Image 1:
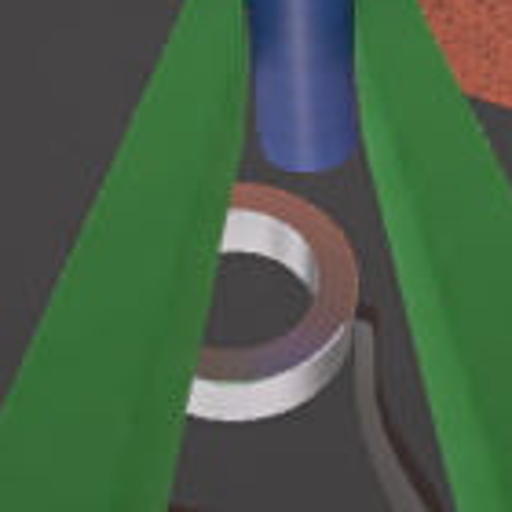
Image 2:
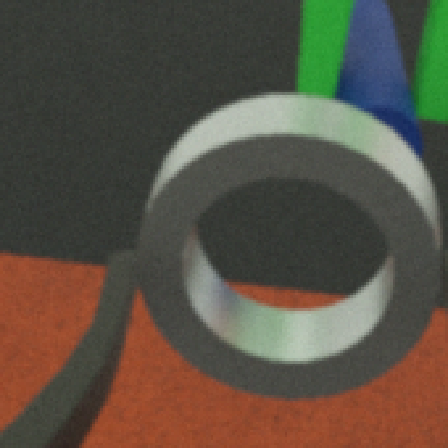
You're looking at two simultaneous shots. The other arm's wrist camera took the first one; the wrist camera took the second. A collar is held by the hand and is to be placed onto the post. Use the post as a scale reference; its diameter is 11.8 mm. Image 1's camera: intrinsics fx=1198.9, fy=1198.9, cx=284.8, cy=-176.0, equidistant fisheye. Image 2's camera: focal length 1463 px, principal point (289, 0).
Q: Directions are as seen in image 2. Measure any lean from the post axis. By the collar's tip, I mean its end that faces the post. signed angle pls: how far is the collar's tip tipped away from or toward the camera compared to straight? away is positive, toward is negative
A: -6°
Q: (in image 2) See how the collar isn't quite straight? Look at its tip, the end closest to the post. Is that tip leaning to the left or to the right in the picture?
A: Right
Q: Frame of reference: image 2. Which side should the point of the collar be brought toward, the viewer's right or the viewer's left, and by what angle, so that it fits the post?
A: The viewer's left, 5°
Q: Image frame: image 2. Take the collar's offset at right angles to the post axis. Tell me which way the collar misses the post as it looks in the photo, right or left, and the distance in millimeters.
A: Left, 11.6 millimeters
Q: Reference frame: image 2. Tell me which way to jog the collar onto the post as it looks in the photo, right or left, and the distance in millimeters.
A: Right, 11.6 millimeters
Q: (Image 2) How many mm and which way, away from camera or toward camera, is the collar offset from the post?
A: 1.5 mm toward the camera.
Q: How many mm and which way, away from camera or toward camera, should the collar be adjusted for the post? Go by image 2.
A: 1.5 mm away from the camera.
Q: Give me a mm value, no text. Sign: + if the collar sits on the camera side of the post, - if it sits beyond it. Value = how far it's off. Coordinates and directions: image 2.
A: 1.5
